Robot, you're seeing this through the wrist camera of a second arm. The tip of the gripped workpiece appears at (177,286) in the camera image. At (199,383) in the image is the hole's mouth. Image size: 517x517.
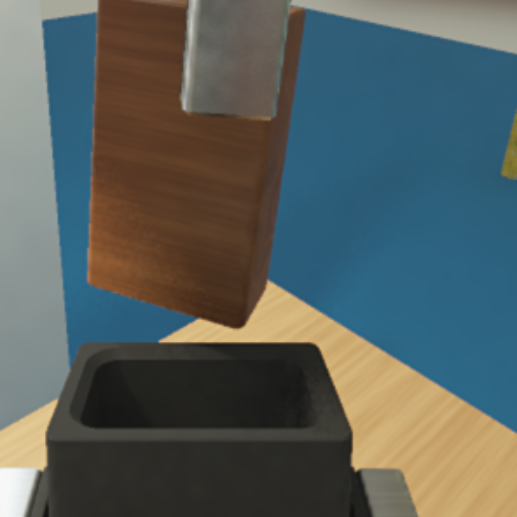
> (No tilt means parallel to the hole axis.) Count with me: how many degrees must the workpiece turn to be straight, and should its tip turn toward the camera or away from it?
10 degrees, toward the camera.
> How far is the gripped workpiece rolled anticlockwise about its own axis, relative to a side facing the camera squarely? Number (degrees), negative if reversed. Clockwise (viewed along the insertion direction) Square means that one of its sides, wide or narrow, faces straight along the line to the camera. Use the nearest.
-20
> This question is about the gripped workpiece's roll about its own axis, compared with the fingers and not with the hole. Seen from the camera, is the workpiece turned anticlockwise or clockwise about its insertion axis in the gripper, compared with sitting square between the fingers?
Clockwise
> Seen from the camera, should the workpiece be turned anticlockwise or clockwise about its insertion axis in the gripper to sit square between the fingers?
Anticlockwise
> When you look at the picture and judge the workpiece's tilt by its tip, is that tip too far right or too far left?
The tip is too far left.
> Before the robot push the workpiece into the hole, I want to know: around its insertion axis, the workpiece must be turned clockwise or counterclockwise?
Counterclockwise
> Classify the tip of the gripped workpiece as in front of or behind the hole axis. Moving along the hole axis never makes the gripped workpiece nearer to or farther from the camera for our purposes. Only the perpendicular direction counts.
behind
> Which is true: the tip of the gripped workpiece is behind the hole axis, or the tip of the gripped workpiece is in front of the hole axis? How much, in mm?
behind, 24.5 mm
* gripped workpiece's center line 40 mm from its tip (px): (192,124)
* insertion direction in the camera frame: [0.00, 0.99, 0.17]
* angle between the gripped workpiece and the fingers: 0°
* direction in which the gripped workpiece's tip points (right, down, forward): [-0.09, 0.94, 0.33]
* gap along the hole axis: 10.8 mm
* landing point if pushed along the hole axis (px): (178,329)
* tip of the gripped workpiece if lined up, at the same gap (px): (199,332)
